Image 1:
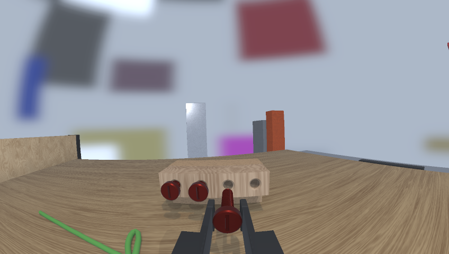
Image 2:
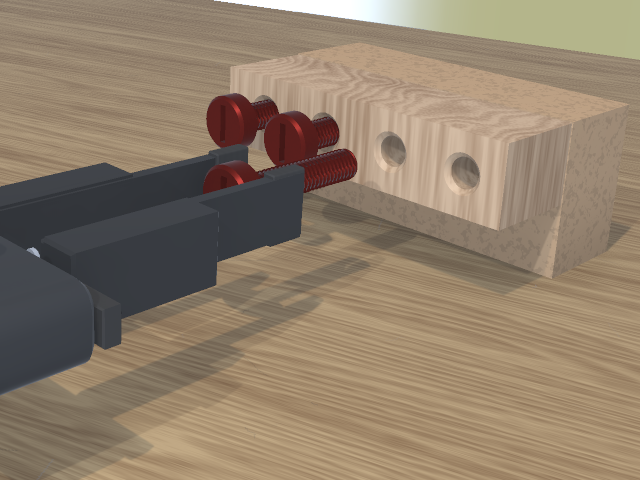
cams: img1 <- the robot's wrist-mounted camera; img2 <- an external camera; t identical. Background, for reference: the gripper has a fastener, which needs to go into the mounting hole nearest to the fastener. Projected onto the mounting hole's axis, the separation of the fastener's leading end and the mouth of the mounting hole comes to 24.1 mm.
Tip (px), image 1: [227, 193]
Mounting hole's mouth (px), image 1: [228, 185]
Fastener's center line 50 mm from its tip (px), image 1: [227, 215]
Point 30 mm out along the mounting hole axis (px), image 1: [228, 195]
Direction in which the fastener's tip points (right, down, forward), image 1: [0.02, 0.01, 1.00]
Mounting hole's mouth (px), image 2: [389, 152]
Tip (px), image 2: [346, 163]
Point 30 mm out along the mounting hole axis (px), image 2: [337, 167]
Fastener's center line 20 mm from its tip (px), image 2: [309, 174]
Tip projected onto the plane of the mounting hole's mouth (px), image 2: [388, 151]
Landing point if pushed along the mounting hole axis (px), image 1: [227, 185]
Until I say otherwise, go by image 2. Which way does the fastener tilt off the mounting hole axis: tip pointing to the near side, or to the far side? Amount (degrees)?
0 degrees
